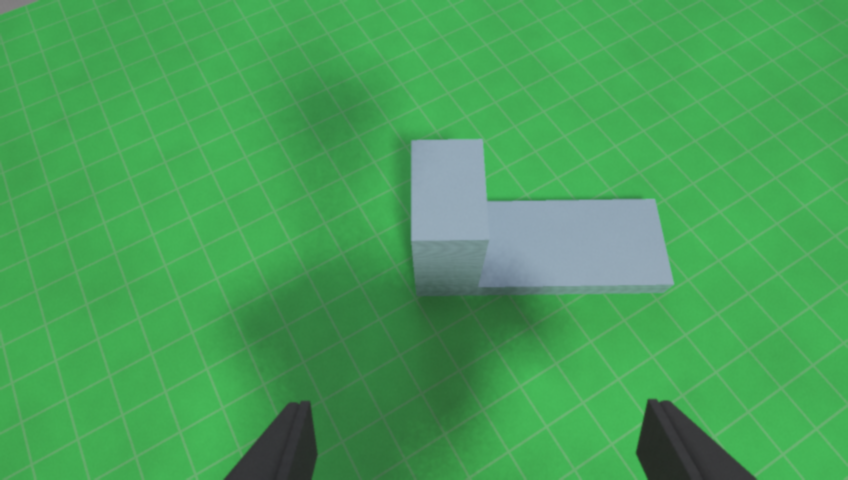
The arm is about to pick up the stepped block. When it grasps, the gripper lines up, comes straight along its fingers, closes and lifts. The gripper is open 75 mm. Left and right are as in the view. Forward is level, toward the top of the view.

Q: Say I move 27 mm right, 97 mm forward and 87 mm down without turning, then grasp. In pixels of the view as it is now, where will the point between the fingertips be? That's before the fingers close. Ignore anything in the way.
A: (511, 220)

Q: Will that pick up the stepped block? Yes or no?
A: No
